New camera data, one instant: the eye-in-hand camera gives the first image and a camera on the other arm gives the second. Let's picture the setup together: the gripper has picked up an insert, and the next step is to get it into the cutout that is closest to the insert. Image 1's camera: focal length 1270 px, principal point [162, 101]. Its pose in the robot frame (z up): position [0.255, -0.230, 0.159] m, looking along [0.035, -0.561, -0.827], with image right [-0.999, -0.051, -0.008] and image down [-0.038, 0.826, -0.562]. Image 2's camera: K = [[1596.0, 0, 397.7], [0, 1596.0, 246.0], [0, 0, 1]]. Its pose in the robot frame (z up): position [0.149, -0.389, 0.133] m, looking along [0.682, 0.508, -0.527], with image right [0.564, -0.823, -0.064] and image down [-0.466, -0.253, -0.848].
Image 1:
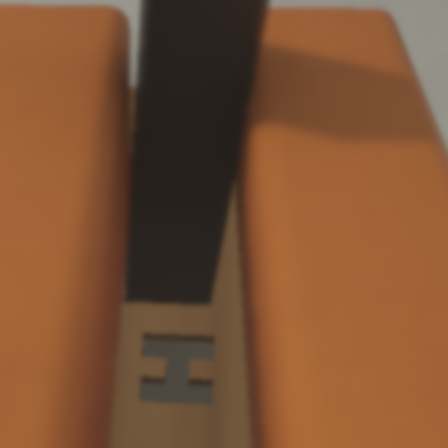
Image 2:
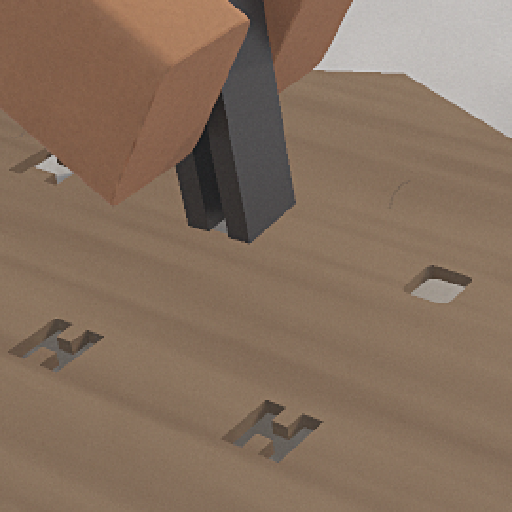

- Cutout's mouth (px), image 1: [177, 368]
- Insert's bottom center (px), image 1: [168, 265]
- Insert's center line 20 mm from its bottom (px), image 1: [181, 158]
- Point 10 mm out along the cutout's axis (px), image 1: [177, 333]
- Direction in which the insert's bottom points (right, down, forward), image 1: [-0.05, 0.56, 0.83]
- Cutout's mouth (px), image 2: [272, 430]
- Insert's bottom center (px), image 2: [242, 214]
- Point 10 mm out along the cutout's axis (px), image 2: [262, 360]
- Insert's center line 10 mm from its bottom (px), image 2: [227, 134]
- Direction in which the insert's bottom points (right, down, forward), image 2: [0.10, 0.82, 0.57]
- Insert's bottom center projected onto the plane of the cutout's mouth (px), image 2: [270, 423]
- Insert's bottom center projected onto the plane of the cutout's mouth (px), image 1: [169, 376]
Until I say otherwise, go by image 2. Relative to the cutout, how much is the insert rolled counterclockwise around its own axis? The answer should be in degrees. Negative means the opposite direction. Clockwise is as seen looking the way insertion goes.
2
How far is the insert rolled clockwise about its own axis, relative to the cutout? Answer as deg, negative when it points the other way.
-2
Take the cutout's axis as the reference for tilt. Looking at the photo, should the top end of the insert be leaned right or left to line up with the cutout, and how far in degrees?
Right, 2°
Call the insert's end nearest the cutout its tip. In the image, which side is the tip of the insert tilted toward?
Right
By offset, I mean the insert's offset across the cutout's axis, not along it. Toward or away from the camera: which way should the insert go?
Toward the camera
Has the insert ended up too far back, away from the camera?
Yes
